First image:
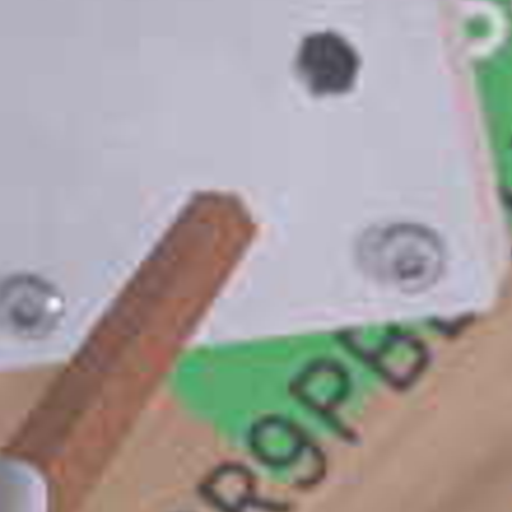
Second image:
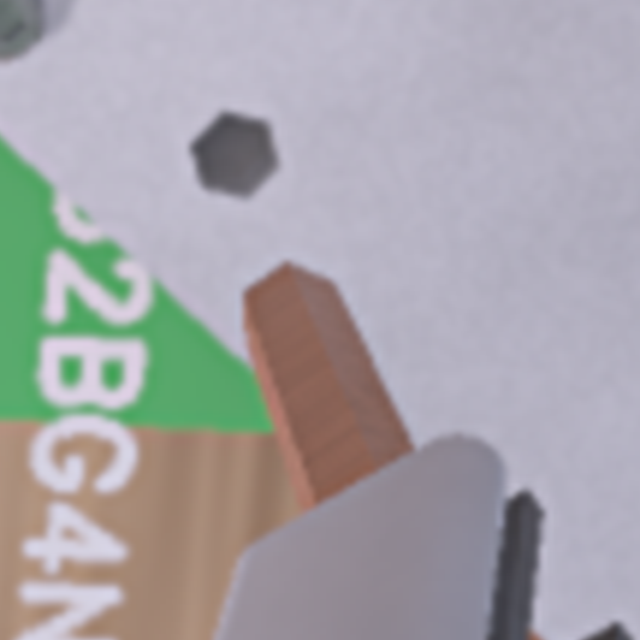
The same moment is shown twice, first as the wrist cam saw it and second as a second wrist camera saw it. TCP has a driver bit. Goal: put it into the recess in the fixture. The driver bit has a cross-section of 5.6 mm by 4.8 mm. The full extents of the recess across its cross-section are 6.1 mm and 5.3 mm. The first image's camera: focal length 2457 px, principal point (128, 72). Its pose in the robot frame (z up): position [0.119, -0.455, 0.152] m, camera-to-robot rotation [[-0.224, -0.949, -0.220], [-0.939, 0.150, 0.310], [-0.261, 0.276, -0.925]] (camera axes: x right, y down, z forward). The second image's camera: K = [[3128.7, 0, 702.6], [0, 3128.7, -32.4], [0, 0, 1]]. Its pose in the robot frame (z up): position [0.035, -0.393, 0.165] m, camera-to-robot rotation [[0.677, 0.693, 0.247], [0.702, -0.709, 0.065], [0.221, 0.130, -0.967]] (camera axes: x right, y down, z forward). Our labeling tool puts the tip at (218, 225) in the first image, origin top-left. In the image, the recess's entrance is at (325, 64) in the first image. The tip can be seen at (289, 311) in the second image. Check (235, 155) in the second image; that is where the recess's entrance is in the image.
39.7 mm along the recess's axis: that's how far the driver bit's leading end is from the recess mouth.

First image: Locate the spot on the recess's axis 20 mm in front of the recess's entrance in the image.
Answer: (273, 139)
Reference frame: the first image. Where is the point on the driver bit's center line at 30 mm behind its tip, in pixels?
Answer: (90, 410)
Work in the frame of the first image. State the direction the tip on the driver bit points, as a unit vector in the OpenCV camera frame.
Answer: [0.26, -0.27, 0.93]
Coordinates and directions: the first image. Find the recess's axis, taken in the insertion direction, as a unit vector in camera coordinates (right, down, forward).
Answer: [0.26, -0.28, 0.92]
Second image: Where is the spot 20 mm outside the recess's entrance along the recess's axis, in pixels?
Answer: (261, 220)
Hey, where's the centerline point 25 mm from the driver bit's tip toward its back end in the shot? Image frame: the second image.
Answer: (344, 446)
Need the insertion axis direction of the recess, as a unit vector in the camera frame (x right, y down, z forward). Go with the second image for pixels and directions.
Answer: [-0.22, -0.13, 0.97]
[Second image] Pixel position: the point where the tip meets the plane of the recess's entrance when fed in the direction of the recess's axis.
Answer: (232, 164)
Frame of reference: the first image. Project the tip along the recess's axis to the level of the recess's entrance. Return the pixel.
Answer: (331, 59)
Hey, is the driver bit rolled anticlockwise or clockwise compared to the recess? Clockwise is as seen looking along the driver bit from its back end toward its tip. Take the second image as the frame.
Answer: clockwise
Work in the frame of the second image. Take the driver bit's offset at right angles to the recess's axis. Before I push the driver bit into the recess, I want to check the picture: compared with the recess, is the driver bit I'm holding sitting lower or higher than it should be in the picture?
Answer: lower
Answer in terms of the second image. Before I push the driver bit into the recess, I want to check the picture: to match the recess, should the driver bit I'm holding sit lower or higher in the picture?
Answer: higher
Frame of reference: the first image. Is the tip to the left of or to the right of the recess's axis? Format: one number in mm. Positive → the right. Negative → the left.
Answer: +1
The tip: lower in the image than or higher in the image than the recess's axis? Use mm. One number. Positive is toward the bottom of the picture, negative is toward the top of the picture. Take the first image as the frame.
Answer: 0
